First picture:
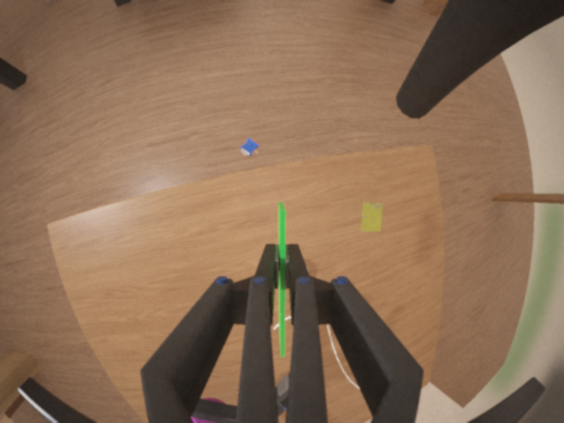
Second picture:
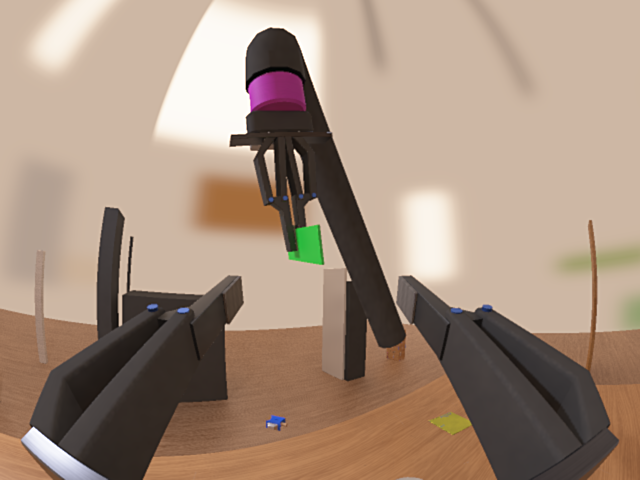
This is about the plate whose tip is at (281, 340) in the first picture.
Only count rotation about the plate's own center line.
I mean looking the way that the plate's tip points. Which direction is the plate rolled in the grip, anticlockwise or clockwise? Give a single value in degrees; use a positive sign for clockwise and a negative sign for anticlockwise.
-2
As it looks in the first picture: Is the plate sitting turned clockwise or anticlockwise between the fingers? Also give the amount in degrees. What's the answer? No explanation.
Anticlockwise, 2°
